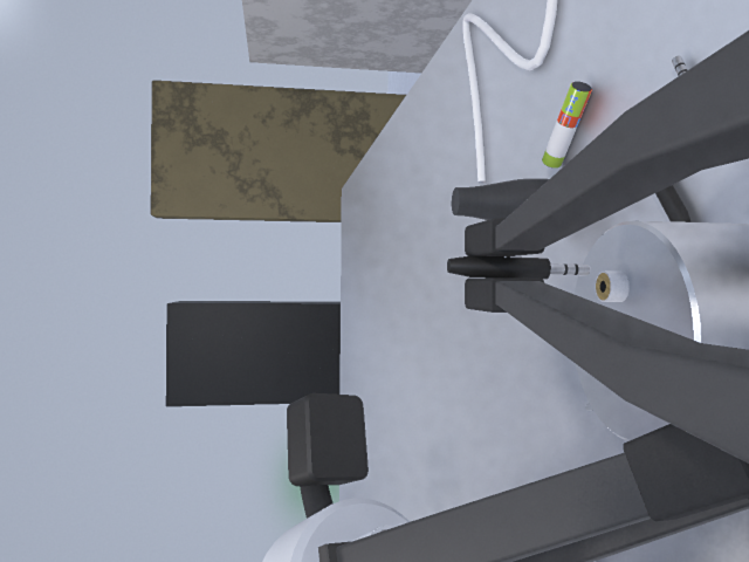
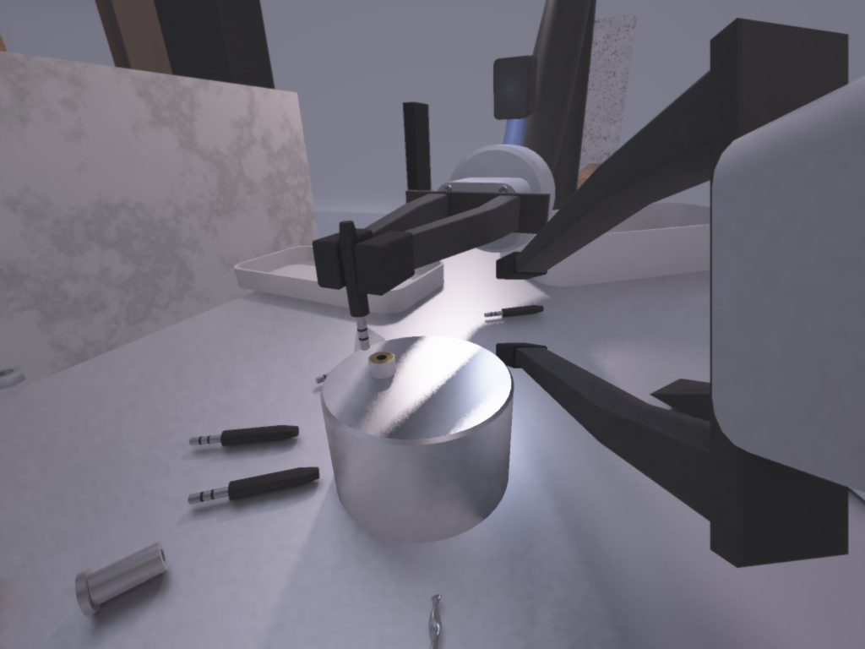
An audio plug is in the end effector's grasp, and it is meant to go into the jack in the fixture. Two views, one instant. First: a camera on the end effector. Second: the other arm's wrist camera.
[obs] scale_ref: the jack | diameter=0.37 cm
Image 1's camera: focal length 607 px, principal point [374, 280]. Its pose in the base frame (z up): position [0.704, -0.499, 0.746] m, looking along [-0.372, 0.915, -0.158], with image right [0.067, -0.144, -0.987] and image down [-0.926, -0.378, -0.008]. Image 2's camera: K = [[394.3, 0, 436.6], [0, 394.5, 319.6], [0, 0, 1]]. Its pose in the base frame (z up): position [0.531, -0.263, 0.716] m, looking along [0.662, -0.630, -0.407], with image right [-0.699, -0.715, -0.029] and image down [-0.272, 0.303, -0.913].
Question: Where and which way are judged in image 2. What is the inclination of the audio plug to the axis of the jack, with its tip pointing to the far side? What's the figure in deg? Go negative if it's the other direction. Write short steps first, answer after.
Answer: If it were straight, the audio plug would be seen about 63° from end-on
It's seen about 62° from end-on
Its tail end leans 63 - 62 = 1° to the near side, so its tip points to the far side
Answer: 1
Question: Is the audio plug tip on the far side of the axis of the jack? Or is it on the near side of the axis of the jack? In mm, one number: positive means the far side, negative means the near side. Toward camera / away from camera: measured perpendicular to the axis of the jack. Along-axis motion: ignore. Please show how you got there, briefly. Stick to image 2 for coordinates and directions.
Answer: Image 2: tip at [365, 348], jack at [381, 357]
Image 1: tip at [588, 270], jack at [603, 286]
Let g be the gap along the axis, d the offset away from image 2's camera, and s the offset to the right in image 2
s ≈ -5.4 mm
In image 2 it looks 3.8 mm out along the axis: 0.88 g + 0.48 d + 0.01 s = 3.8
In image 1 it looks 4.3 mm out along the axis: 0.87 g - 0.41 d - 0.28 s = 4.3
Solving: g = 3.7 mm, d = 1.2 mm
Answer: 1.2
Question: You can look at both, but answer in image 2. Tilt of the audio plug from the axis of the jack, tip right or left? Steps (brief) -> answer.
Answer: Tip at [365, 348]
30 mm back along its center line: [353, 269]
If it were straight, that would be at [356, 268]
The difference has a component of 2.6 px left
At about 3.08 px/mm, that's 2.6 / 3.08 = 0.8 mm
Its tail end leans asin(0.8 / 30) = 2° that way, so its tip points right
Answer: right
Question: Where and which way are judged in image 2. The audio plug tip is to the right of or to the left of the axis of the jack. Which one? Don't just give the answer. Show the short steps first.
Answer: Tip at [365, 348], jack at [381, 357]
Gap along the axis ≈ 3.7 mm
Pushed straight in, it lands at [366, 357]
Its miss has a component of 15.1 px left
Scale that way ≈ 2.78 px/mm
Offset = 15.1 / 2.78 = 5.4 mm
Answer: left
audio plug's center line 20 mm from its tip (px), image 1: [528, 268]
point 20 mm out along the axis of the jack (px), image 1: [542, 286]
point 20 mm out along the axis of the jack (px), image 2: [376, 306]
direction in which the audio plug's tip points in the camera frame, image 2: [0.06, 0.91, 0.42]
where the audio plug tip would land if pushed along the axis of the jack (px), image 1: [599, 270]
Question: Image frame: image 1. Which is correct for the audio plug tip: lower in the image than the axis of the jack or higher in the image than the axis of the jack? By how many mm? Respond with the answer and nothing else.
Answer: 5.1 mm higher
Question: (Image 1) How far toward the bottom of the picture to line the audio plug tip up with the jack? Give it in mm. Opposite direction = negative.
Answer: 5.1
